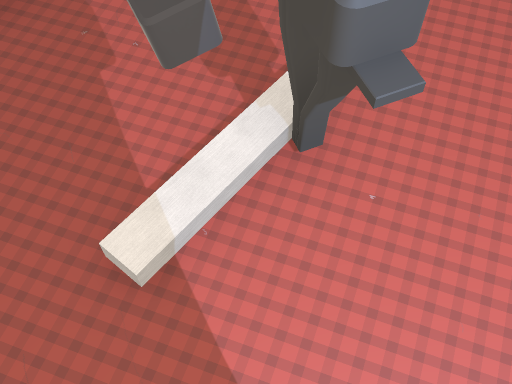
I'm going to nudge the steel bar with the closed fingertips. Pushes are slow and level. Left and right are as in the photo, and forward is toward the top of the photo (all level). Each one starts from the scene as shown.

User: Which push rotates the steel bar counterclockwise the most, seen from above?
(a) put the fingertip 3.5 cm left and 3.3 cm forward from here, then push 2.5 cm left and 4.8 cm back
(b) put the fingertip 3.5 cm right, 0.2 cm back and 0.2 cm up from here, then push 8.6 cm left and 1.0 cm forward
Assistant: (b)

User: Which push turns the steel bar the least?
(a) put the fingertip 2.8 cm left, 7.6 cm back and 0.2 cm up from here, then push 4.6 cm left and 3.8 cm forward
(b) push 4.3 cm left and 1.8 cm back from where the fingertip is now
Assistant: (b)

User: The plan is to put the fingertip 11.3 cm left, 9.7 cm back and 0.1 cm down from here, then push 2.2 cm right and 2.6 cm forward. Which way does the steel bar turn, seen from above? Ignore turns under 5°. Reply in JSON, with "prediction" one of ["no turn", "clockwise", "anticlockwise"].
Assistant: {"prediction": "no turn"}

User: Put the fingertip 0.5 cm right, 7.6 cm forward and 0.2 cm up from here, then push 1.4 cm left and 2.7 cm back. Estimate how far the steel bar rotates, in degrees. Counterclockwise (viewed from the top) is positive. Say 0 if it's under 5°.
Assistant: 0

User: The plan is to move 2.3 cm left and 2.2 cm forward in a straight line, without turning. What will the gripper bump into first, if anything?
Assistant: The steel bar

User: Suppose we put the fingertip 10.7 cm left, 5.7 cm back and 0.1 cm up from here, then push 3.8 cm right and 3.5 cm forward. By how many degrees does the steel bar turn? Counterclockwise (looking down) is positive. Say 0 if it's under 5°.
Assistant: 0
